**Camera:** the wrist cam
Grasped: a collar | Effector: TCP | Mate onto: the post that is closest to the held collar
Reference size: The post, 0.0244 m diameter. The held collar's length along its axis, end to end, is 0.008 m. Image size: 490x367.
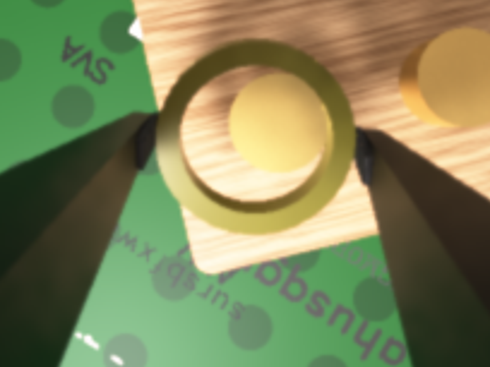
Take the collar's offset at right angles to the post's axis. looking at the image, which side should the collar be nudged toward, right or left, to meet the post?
right

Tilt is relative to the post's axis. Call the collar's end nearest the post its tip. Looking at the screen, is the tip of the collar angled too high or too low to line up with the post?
Too high

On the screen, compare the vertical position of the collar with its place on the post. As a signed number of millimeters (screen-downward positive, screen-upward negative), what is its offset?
+2.1 mm

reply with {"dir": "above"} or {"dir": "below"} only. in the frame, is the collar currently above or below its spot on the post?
{"dir": "below"}

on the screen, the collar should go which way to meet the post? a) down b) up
b
